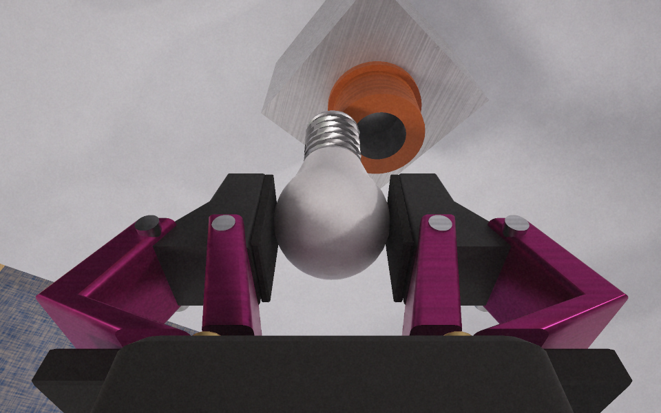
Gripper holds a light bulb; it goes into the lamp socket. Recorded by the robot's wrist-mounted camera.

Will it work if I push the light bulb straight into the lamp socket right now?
Not yet. Tilt the light bulb's back end 9 degrees to the near side, pivoting on its leading end. Move the light bulb 14.6 mm right and 5.8 mm to the far side. Then slide it straight in.

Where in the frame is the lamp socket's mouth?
(379, 136)

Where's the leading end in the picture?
(332, 131)

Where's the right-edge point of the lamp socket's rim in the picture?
(406, 133)

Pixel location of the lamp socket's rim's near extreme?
(377, 112)

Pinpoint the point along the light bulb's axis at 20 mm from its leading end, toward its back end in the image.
(332, 177)

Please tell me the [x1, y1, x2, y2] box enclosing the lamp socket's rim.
[352, 112, 406, 159]

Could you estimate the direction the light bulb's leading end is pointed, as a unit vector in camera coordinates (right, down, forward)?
[0.00, -0.76, 0.65]

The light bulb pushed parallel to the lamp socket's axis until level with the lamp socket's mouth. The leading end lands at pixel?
(332, 125)

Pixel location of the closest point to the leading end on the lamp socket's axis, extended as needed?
(380, 142)
